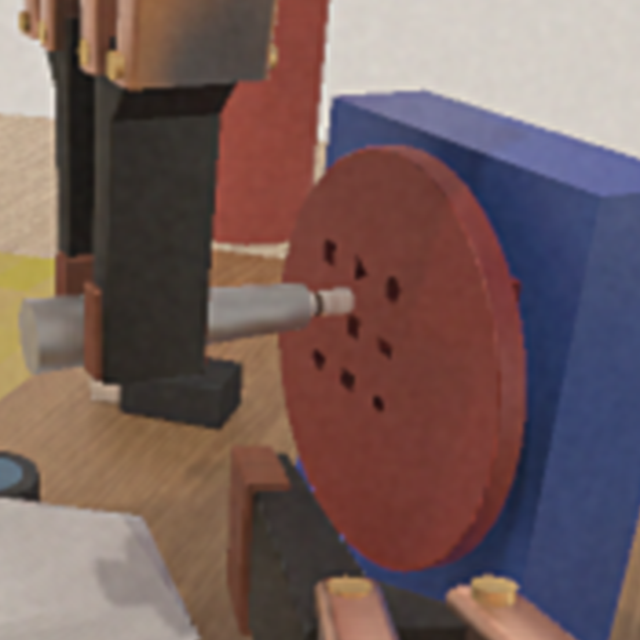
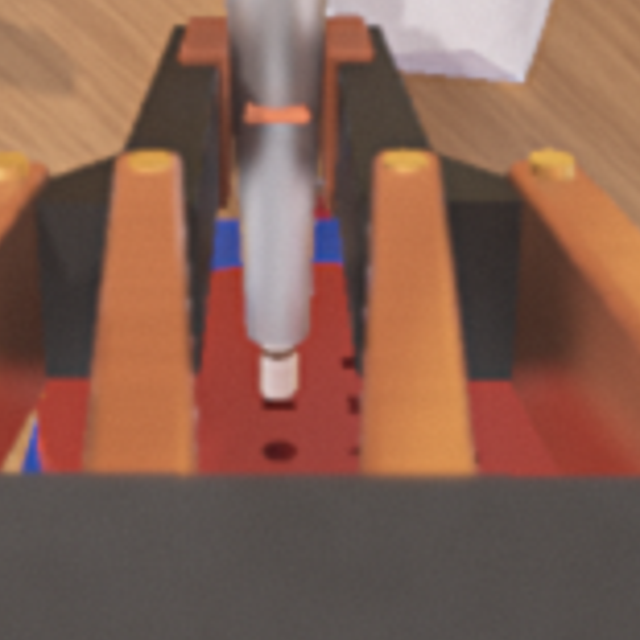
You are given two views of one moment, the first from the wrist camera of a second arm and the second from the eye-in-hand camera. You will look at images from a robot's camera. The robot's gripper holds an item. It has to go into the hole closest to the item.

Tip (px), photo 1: [347, 300]
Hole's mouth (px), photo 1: [392, 290]
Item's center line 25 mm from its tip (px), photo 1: [240, 312]
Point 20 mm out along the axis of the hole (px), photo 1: [308, 299]
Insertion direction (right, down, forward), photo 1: [0.96, -0.14, 0.25]
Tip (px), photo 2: [278, 390]
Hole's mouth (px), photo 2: [279, 451]
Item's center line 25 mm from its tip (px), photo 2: [277, 251]
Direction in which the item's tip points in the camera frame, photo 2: [0.01, 0.95, 0.31]
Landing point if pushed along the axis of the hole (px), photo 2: [278, 446]
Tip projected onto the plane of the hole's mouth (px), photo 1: [392, 295]
